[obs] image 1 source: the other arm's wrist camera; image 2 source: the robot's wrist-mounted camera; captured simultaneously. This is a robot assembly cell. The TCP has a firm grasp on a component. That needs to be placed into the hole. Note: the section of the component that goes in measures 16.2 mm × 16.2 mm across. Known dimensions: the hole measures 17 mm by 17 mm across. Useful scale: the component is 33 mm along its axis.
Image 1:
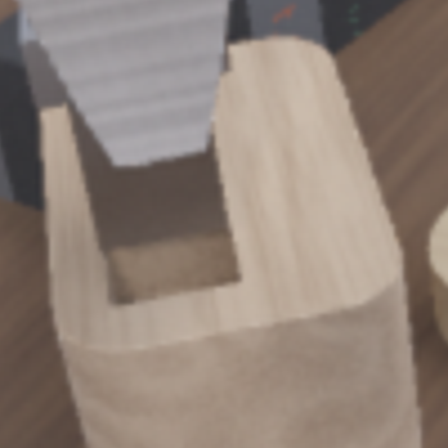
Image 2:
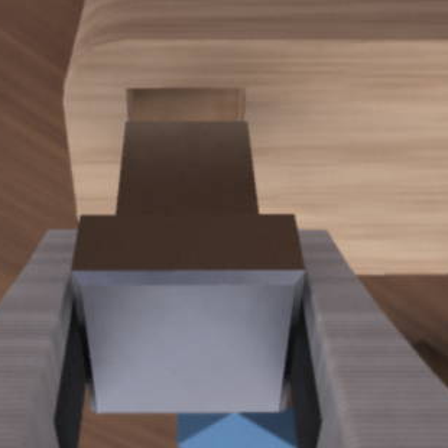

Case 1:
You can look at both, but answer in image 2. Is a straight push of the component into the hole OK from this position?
Yes. It's lined up and straight, so slide it straight in.
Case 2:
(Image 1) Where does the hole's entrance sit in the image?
[169, 257]
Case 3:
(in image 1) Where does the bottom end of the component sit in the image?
[159, 204]
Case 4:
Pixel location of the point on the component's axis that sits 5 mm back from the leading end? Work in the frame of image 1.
[152, 171]
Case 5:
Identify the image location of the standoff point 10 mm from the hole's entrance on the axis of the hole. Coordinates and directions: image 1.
[156, 192]
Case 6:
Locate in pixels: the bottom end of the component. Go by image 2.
[186, 170]
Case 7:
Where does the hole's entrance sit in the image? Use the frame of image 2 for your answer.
[186, 137]
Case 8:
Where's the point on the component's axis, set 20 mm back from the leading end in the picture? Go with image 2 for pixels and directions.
[187, 270]
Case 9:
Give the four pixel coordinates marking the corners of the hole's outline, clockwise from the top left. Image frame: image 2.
[125, 87], [246, 87], [240, 183], [131, 183]
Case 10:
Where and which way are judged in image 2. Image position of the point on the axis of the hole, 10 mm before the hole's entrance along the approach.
[186, 178]
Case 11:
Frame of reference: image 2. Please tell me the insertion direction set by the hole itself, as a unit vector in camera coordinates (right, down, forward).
[0.00, -0.64, 0.77]
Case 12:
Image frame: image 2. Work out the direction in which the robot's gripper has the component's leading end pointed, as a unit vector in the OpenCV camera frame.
[-0.01, -0.64, 0.77]
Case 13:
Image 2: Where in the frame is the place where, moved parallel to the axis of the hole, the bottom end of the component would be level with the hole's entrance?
[186, 138]
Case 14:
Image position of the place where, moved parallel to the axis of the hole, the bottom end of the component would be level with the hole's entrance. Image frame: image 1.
[170, 256]
